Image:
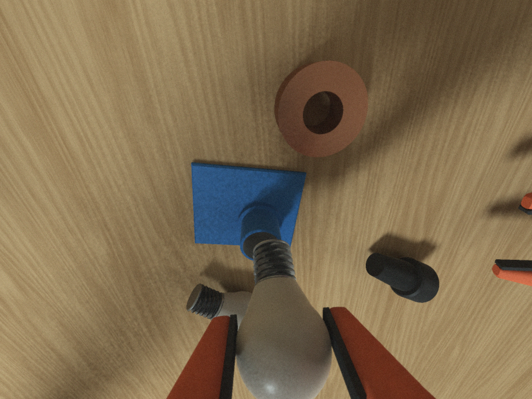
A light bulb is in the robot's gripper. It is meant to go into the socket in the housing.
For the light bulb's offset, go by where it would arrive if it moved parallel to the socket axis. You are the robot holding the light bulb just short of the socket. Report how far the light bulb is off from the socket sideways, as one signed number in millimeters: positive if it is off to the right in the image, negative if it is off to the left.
+4.6 mm
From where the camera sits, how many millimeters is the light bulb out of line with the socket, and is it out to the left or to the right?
4.6 mm, to the right
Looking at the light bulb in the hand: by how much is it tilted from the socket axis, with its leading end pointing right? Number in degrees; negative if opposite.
-1
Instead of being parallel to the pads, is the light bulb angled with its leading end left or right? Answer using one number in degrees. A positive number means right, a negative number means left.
-1
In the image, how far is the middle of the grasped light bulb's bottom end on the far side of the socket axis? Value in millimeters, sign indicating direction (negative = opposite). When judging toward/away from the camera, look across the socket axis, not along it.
-6.0
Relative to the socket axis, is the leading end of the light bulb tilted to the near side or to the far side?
Near side
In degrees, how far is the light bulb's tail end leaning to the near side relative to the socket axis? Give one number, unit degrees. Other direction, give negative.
-16
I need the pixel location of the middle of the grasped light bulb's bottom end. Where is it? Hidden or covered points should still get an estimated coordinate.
[271, 249]
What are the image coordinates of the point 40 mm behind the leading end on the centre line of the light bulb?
[284, 358]
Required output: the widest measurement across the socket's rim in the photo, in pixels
37 px
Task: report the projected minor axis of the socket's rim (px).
28 px
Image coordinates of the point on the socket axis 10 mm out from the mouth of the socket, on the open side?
[262, 261]
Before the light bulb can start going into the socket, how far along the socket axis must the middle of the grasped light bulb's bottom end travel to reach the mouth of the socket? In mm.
9.0 mm
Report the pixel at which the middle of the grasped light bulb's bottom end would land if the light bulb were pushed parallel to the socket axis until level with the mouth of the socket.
[269, 236]
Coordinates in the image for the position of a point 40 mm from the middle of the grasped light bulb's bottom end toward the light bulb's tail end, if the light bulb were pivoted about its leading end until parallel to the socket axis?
[282, 344]
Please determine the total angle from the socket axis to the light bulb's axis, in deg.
16°
